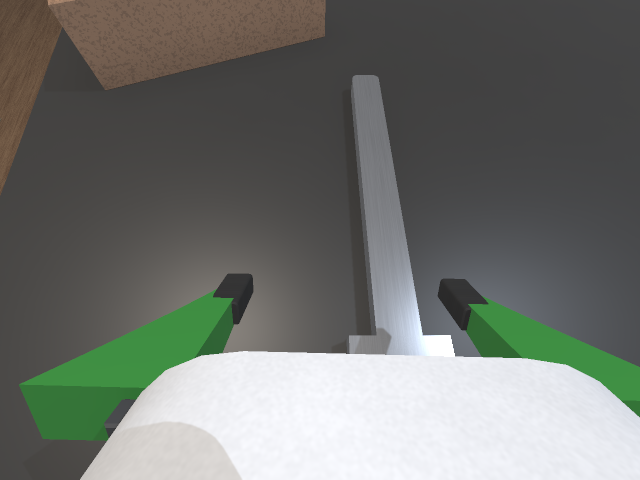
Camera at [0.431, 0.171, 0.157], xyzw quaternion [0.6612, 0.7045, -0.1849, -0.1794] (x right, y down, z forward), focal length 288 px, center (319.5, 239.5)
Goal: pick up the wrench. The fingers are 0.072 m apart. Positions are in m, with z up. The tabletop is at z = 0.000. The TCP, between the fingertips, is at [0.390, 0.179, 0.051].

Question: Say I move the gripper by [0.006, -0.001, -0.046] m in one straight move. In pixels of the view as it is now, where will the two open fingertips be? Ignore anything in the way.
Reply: [266, 326] and [405, 329]

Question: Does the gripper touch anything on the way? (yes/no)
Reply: yes
